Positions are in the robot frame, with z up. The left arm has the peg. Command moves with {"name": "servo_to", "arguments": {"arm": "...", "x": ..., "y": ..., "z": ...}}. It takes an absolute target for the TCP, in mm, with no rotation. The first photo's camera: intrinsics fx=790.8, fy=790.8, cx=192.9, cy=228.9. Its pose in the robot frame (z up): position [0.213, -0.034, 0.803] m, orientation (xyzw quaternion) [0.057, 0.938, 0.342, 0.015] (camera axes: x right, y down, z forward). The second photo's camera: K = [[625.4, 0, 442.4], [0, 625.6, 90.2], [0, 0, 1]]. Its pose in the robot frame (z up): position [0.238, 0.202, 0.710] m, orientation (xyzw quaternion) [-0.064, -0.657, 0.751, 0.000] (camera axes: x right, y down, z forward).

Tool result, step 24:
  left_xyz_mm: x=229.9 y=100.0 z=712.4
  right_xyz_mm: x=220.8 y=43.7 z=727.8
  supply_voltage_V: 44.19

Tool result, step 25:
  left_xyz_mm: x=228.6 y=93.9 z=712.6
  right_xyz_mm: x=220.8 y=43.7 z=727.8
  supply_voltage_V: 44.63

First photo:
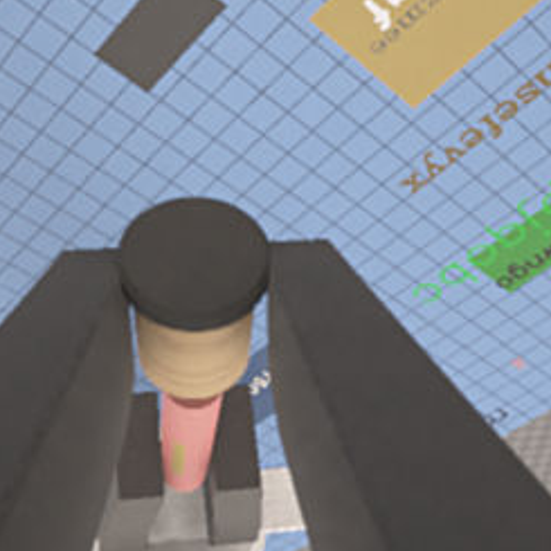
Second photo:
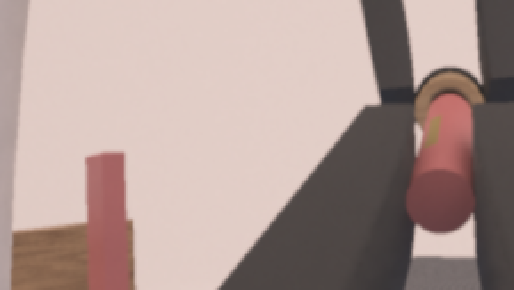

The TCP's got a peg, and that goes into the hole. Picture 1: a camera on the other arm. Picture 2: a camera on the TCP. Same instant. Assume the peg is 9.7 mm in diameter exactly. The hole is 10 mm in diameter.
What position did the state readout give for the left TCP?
x=228.6 y=93.9 z=712.6
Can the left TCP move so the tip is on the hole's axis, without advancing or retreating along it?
{"name": "servo_to", "arguments": {"arm": "left", "x": 228.6, "y": 93.9, "z": 712.6}}
